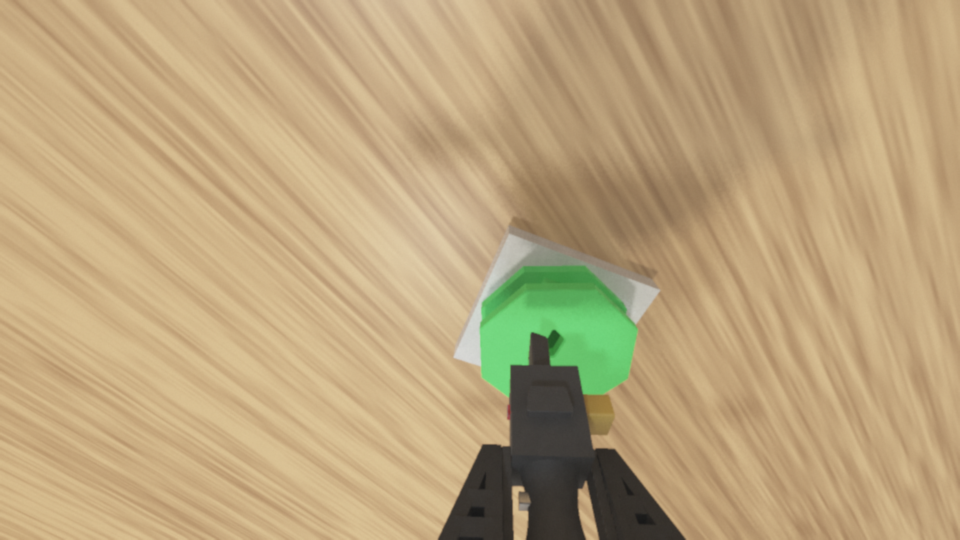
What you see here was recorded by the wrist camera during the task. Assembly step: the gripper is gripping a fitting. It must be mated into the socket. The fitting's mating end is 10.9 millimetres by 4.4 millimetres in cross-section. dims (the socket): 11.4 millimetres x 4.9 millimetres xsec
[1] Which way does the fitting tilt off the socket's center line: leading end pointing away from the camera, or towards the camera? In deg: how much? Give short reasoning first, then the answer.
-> If it were straight, the fitting would be seen about 39° from end-on
It's seen about 52° from end-on
Its back end leans 52 - 39 = 13° away from the camera, so its leading end points towards the camera
Answer: Towards, 13°

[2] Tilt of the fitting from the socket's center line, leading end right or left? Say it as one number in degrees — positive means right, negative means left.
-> 3

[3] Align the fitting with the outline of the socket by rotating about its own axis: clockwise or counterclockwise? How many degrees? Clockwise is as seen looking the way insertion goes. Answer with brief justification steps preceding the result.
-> Across its leading end, its midline runs from (529, 344) to (546, 345)
Matched to the socket, that would run from (530, 343) to (545, 347)
So it's rolled about 22° counterclockwise
Answer: Clockwise, 22°

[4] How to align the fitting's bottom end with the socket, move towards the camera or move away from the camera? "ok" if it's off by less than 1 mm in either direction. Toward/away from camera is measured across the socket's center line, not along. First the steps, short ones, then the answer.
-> Leading end at (537, 345), socket at (552, 345)
Gap along the axis ≈ 16.2 mm
Pushed straight in, it lands at (532, 309)
Its miss has a component of 38.8 px towards the camera
Scale that way ≈ 2.68 px/mm
Offset = 38.8 / 2.68 = 14.5 mm
Answer: Away

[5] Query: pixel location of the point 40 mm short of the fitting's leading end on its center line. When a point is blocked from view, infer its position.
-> (554, 530)

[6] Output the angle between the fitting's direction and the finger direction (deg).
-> 13°

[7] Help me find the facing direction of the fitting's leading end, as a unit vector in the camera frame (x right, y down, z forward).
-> [0.04, -0.65, 0.76]

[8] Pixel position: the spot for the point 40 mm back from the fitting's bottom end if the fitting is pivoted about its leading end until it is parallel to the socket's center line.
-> (560, 505)
